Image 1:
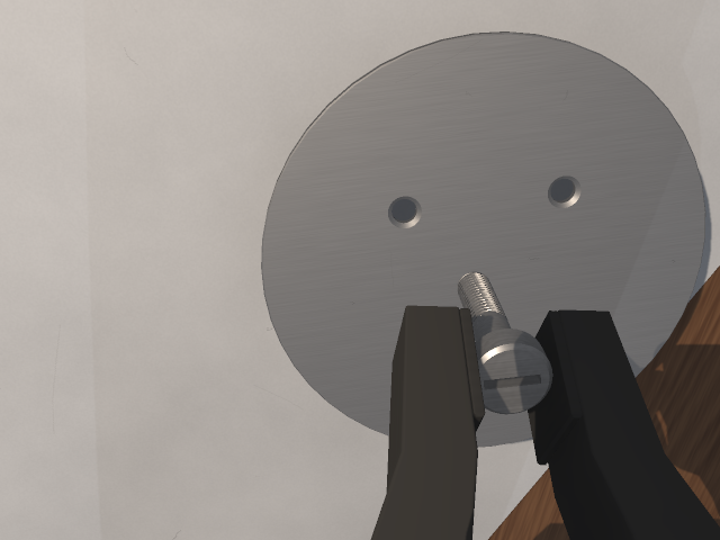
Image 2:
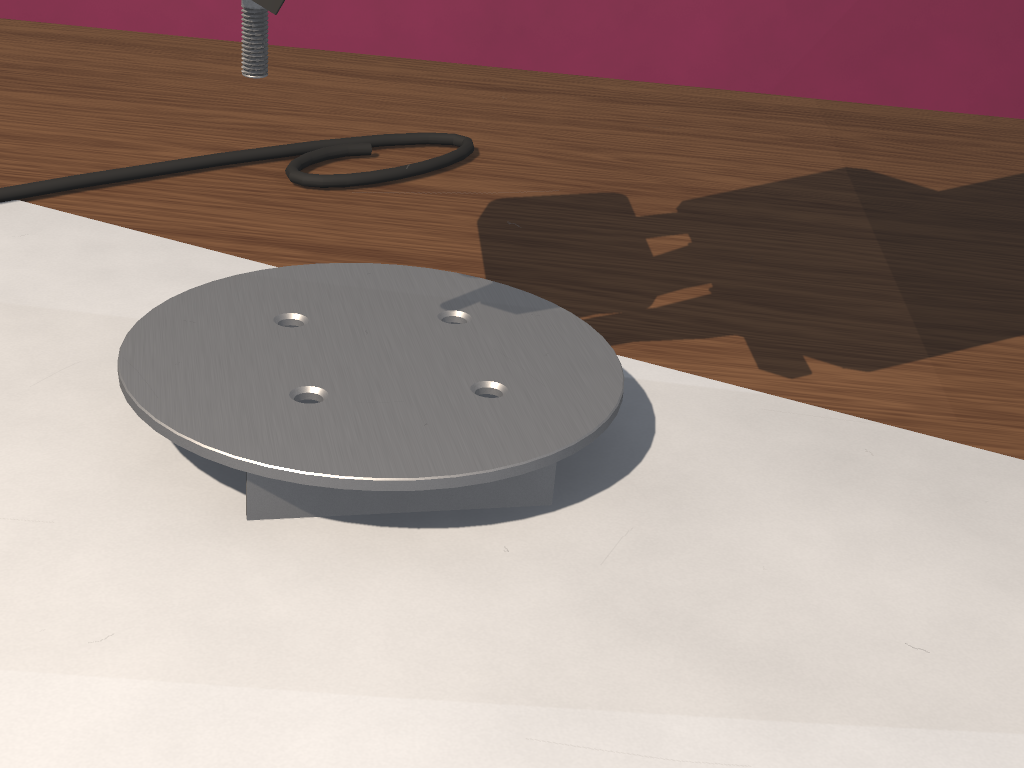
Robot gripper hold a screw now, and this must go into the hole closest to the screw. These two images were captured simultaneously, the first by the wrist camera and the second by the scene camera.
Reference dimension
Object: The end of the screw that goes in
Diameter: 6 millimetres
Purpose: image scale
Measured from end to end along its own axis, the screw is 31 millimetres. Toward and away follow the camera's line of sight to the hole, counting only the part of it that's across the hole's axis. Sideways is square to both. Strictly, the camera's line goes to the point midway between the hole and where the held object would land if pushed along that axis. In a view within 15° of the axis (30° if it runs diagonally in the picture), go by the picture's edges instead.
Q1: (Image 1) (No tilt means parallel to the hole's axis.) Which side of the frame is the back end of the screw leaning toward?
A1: Left

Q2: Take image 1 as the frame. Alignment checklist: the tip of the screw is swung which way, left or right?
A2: right

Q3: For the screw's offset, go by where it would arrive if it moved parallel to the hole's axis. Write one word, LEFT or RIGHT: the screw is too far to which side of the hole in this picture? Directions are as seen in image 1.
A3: RIGHT

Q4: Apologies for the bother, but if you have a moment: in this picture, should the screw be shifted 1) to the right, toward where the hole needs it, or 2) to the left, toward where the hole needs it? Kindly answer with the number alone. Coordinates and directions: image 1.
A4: 2

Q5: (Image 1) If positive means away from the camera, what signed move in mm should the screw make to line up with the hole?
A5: +11.5 mm

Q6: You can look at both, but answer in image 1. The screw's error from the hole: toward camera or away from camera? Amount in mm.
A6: Toward camera, 11.5 mm.

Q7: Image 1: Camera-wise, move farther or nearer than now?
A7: Farther
